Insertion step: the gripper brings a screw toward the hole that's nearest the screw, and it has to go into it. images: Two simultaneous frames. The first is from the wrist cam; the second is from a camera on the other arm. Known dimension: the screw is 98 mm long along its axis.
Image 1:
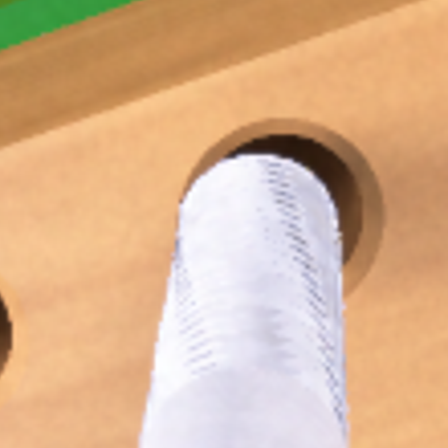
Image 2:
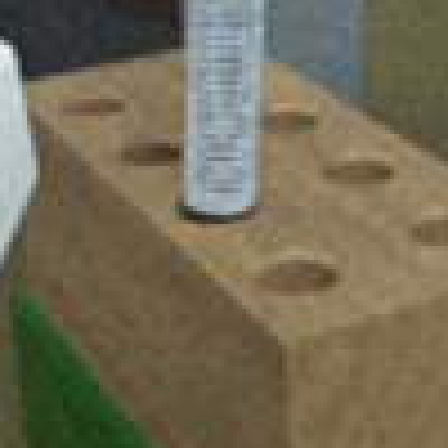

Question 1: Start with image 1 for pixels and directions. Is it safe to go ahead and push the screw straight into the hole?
No. Tilt the screw's tail end 2° right and 5° up in the image, pivoting on its leading end. Shift the screw 2 mm right. Then slide it straight in.
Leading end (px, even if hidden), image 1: (258, 230)
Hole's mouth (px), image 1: (280, 222)
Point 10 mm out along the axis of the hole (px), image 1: (283, 250)
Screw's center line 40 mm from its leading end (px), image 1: (247, 402)
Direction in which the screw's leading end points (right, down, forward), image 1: [0.10, -0.53, 0.84]
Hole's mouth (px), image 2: (217, 204)
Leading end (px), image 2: (219, 199)
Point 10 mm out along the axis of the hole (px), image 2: (215, 163)
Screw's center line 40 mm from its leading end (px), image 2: (225, 32)
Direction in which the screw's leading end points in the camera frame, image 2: [-0.05, 0.93, 0.36]
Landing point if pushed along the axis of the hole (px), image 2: (219, 208)
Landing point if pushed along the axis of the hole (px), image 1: (258, 224)
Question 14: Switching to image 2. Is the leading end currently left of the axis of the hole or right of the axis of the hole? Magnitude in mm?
0 mm
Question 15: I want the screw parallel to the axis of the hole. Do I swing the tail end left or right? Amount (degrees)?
Left, 5°
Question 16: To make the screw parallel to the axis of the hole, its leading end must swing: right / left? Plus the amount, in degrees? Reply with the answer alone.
Right, 5°
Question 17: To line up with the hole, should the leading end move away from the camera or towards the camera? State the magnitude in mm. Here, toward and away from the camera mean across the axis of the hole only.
Away, 2 mm
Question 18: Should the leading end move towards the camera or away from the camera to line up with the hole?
Away
